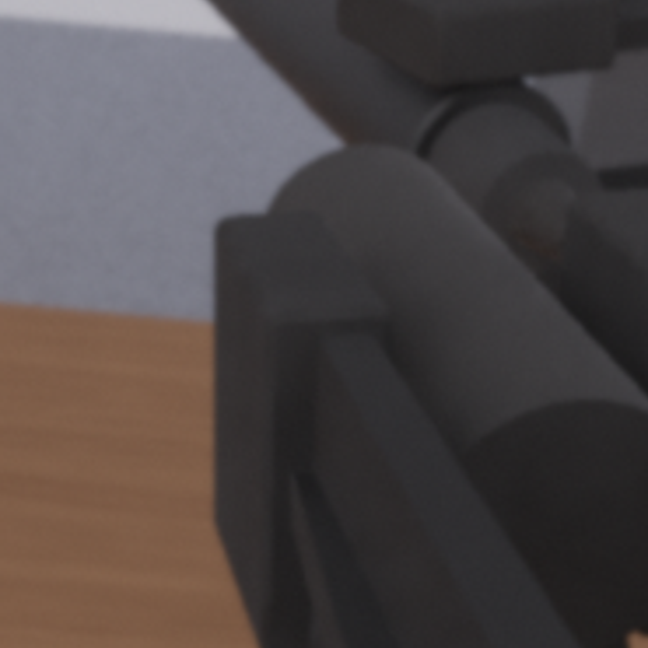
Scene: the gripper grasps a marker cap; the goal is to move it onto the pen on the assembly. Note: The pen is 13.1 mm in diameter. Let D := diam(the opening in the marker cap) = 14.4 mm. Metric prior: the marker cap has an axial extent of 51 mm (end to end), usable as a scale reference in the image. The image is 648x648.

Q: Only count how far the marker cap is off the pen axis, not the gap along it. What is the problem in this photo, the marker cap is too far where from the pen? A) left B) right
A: A
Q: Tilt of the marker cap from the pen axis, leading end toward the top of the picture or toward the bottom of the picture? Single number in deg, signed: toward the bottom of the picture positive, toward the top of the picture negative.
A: 1
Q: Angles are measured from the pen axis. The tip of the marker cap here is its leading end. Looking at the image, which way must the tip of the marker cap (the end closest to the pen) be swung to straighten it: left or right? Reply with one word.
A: left
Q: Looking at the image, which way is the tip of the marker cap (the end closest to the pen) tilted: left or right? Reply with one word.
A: right
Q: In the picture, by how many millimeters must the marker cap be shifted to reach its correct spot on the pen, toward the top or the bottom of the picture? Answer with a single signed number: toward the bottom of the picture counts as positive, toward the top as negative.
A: +4.0 mm
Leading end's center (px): (357, 242)
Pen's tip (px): (581, 246)
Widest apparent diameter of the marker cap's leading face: 208 px
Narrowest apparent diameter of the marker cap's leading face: 186 px
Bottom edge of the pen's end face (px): (578, 267)
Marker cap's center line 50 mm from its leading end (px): (559, 521)
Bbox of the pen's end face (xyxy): [559, 225, 602, 267]
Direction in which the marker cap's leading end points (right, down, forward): [-0.06, -0.41, 0.91]
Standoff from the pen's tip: 0.71 cm
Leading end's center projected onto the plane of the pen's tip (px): (333, 214)
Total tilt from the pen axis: 4°
